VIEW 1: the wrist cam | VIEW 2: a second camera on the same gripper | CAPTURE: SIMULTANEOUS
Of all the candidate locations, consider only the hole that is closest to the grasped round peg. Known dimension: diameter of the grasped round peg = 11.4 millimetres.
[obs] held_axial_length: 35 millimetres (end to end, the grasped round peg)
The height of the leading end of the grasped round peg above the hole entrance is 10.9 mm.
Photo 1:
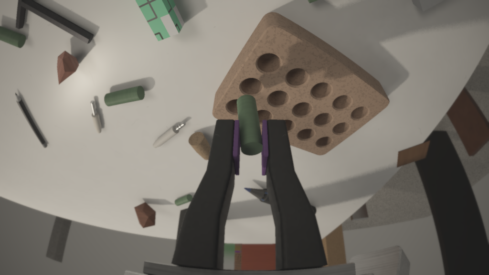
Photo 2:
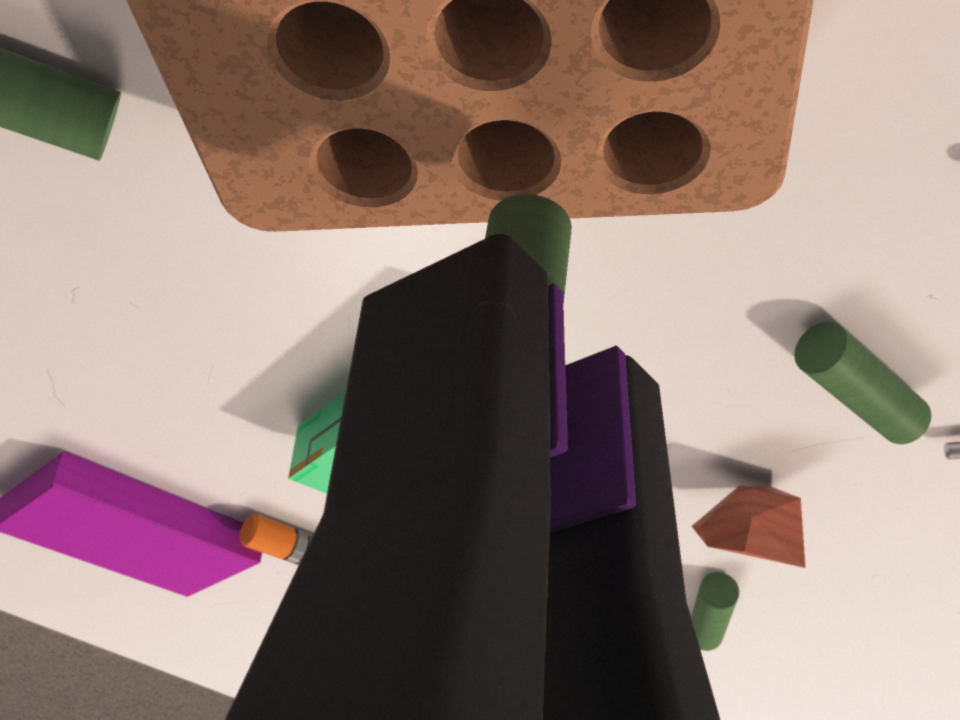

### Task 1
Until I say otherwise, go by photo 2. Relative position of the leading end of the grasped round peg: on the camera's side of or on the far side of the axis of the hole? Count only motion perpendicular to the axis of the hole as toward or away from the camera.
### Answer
far side

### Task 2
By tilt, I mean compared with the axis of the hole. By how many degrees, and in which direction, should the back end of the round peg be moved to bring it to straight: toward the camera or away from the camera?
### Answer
4°, away from the camera

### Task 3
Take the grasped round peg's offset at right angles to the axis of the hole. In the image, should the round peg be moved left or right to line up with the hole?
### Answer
Left

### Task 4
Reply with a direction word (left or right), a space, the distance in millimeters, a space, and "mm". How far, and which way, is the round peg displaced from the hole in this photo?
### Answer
right 3.7 mm
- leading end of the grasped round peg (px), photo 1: x=246, y=101
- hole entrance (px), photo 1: x=251, y=87
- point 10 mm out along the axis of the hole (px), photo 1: x=251, y=98
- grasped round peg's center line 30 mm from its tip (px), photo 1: x=251, y=141
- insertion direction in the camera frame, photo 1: [0.02, -0.78, 0.62]
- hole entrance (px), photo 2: x=505, y=162
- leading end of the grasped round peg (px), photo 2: x=529, y=225
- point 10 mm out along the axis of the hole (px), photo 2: x=502, y=214
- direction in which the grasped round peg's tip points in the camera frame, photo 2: [0.13, -0.77, 0.63]
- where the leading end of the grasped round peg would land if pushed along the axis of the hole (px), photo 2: x=531, y=169
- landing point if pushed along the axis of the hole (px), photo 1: x=246, y=90
